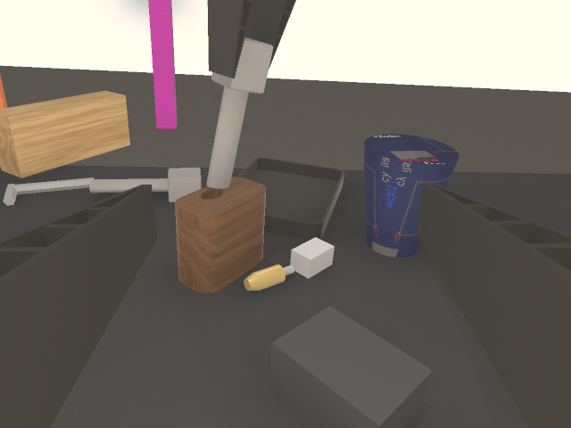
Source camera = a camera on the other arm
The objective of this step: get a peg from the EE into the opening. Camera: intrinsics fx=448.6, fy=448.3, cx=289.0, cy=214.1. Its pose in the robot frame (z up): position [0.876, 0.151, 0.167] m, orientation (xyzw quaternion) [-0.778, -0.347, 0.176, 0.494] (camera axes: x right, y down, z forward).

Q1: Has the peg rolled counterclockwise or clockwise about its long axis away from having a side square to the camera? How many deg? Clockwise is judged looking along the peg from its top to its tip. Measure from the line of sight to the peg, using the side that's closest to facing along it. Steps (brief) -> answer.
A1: Across its tip, its midline runs from [207, 185] to [228, 185]
Square to the camera, that would run from [205, 183] to [230, 188]
So it's rolled about 33° counterclockwise
Answer: 33 degrees counterclockwise
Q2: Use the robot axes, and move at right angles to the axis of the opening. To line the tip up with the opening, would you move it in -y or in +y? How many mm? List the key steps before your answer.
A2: Move right ≈ -4.0 mm, along [0.59, 0.81, 0.00]
Move away from the camera ≈ -10.1 mm, along [-0.81, 0.59, 0.00]
y: -4.0 × 0.81 + -10.1 × 0.59 = -9.2 mm
Answer: 9.2 mm -y
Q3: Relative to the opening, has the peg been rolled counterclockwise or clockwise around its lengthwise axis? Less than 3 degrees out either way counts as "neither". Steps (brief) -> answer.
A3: Across its tip, its midline runs from [207, 185] to [228, 185]
Matched to the opening, that would run from [209, 187] to [226, 183]
So it's rolled about 19° clockwise
Answer: clockwise
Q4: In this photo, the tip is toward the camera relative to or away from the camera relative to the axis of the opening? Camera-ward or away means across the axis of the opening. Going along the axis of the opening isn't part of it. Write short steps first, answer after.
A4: Tip at [218, 185], opening at [212, 194]
Gap along the axis ≈ 1.7 mm
Pushed straight in, it lands at [218, 187]
Its miss has a component of 6.3 px away from the camera
Scale that way ≈ 0.62 px/mm
Offset = 6.3 / 0.62 = 10.2 mm
Answer: away
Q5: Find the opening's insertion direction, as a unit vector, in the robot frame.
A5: [0.00, 0.00, -1.00]
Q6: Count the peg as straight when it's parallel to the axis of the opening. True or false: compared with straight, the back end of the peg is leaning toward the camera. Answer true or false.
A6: false
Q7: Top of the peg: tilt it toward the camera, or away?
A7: Toward
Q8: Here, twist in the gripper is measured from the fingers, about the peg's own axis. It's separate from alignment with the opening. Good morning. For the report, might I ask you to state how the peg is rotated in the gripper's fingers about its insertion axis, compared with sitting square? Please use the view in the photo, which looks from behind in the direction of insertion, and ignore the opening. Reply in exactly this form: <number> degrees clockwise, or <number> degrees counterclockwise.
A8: 23 degrees clockwise
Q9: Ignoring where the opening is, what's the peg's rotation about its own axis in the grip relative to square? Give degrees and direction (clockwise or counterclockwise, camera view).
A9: 23° clockwise
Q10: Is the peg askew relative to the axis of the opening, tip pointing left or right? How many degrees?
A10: 10 degrees left
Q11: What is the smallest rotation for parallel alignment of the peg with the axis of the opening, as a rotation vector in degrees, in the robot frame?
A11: [10, -3, 0]
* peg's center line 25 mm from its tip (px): [225, 149]
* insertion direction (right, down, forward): [-0.07, 0.89, 0.45]
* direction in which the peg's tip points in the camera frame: [-0.24, 0.90, 0.36]
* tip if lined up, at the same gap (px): [211, 191]
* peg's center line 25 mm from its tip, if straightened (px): [218, 149]
